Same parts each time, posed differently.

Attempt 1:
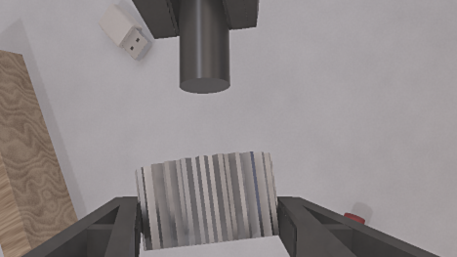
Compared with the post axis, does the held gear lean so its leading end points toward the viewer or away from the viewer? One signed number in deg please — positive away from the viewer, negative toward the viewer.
-6.4
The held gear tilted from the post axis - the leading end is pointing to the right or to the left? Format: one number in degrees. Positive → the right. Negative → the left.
-6.4
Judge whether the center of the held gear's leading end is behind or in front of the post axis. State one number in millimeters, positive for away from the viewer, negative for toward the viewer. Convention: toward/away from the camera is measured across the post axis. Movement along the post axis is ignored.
8.4
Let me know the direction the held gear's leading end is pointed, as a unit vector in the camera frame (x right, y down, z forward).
[-0.12, -0.99, 0.09]
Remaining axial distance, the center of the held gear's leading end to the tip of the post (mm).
12.4 mm

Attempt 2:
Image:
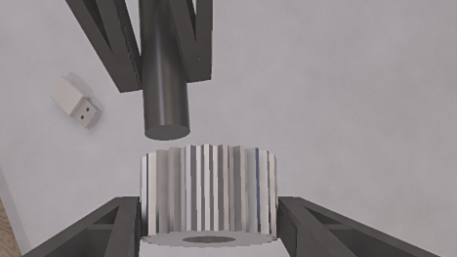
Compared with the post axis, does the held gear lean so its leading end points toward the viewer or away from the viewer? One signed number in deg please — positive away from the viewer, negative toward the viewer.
-4.9
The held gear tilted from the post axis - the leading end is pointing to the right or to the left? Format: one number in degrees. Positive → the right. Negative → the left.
3.2
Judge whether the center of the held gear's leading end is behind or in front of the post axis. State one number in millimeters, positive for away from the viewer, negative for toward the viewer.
-6.1
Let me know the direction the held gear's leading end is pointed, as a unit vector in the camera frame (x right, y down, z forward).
[0.00, -0.98, 0.20]
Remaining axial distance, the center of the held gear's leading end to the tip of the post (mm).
8.4 mm

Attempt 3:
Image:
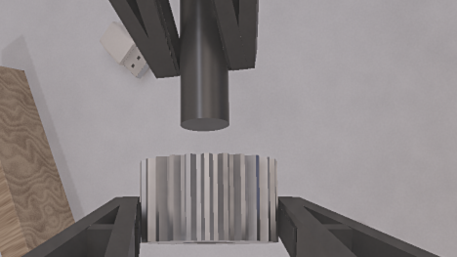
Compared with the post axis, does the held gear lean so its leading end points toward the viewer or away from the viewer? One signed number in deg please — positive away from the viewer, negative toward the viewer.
-5.4
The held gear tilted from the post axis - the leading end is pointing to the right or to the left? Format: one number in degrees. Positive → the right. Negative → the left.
0.2
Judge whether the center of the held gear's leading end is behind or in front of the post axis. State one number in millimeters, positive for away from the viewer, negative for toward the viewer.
2.6
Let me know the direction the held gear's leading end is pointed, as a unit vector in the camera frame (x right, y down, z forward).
[0.00, -0.99, 0.10]
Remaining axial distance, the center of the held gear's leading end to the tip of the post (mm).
6.6 mm

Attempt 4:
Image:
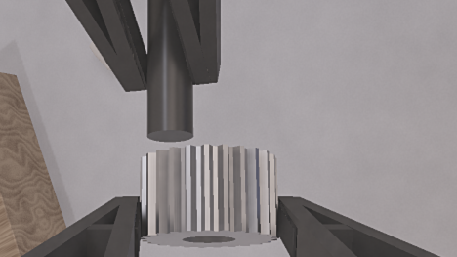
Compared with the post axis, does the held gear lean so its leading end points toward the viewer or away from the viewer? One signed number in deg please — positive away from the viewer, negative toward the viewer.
0.0
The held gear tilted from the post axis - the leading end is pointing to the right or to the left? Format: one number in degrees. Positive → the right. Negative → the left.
0.0
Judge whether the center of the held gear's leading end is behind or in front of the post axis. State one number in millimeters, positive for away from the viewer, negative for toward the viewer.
-4.7
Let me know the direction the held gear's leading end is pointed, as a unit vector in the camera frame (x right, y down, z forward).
[0.00, -0.98, 0.20]
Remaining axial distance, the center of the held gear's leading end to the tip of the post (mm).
6.1 mm

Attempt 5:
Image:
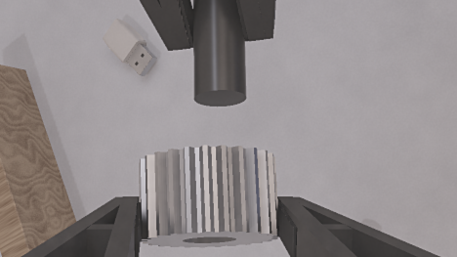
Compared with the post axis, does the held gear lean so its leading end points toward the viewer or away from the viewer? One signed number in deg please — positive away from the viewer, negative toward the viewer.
-1.7
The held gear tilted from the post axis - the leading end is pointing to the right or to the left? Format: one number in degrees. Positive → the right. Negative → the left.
-1.4
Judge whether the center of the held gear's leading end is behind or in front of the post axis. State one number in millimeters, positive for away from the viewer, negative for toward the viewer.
12.3
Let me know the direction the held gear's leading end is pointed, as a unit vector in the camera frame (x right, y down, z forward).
[-0.02, -0.98, 0.19]
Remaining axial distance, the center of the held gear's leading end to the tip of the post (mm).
8.1 mm

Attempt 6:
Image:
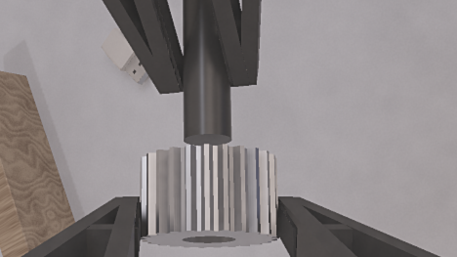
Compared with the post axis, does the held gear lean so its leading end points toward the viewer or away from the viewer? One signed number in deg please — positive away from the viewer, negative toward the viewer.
0.0
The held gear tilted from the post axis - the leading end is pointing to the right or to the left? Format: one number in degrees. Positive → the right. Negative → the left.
0.0
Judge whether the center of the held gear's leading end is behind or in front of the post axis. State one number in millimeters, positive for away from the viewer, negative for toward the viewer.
0.0
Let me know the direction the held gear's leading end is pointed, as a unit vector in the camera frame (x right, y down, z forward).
[0.00, -0.98, 0.20]
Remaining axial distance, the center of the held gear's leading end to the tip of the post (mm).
4.0 mm

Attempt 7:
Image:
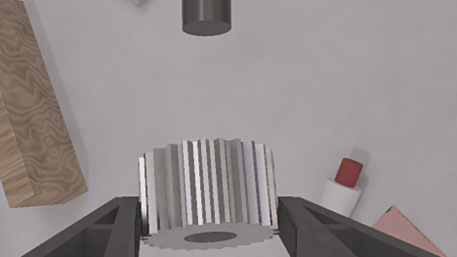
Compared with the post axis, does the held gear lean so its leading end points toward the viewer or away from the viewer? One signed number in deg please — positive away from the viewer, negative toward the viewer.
7.7
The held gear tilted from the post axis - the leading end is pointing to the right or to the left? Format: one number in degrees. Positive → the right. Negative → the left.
-3.5
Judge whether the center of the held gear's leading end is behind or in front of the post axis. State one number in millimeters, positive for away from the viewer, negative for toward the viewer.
6.6
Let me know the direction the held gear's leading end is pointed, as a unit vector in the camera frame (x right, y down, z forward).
[-0.05, -0.96, 0.26]
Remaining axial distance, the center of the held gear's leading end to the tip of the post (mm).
23.4 mm

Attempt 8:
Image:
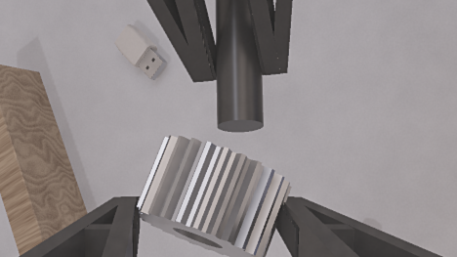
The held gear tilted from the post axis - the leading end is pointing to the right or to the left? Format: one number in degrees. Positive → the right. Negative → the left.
21.7
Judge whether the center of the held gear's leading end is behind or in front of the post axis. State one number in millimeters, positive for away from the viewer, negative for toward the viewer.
-6.4
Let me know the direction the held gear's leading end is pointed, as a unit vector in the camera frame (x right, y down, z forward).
[0.37, -0.92, 0.15]
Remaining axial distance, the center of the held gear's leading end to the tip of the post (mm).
9.1 mm
